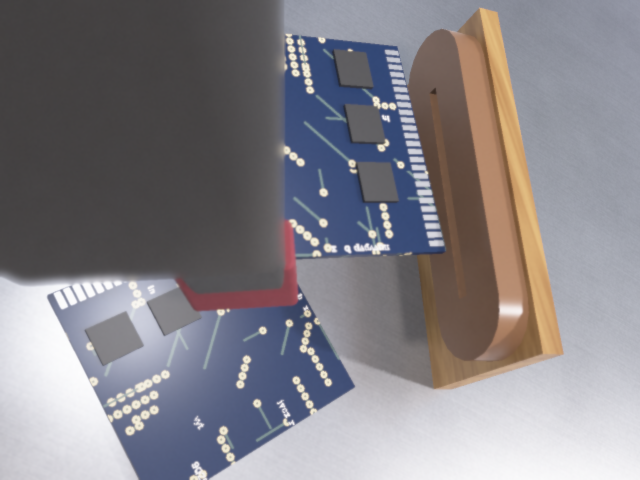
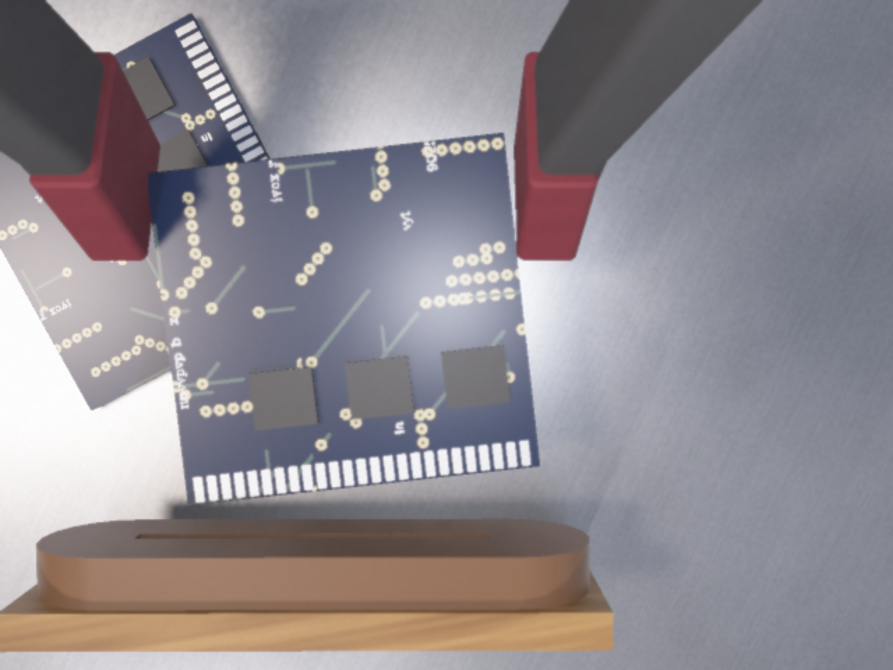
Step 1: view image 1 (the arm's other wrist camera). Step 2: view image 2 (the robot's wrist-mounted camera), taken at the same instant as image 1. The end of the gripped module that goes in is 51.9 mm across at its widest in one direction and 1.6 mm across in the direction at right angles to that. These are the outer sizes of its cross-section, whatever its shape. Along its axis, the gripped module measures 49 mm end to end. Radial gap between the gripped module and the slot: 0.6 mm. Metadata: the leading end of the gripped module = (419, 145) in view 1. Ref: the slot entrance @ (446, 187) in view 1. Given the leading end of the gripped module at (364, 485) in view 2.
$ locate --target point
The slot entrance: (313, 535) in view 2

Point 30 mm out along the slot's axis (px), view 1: (330, 172)
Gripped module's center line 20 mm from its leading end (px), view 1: (341, 142)
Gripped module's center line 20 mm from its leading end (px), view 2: (348, 350)
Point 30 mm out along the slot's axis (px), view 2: (311, 337)
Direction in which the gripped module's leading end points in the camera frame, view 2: [0.11, 0.99, 0.05]
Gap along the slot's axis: 0.8 cm
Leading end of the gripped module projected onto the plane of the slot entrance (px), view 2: (364, 541)
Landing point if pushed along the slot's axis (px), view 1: (450, 150)
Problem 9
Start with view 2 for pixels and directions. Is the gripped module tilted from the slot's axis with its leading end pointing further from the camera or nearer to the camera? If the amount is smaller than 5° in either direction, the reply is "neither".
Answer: neither
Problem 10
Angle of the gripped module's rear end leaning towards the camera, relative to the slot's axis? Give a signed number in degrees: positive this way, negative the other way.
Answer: -1
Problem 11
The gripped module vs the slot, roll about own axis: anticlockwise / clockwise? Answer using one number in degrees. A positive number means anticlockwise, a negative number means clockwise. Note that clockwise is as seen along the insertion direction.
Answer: 0
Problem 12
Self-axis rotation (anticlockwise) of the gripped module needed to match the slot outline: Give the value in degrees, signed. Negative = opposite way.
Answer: 0
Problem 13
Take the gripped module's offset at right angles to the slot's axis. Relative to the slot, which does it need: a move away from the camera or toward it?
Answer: away
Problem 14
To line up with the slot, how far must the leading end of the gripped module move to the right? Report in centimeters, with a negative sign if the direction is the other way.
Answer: -0.8
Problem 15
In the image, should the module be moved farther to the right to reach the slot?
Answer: No
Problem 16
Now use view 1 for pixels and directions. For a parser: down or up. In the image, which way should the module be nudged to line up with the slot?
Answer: down
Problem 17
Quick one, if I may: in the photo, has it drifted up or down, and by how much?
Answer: Up, 9 mm
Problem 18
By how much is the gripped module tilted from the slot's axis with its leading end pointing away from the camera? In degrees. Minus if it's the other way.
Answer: 3
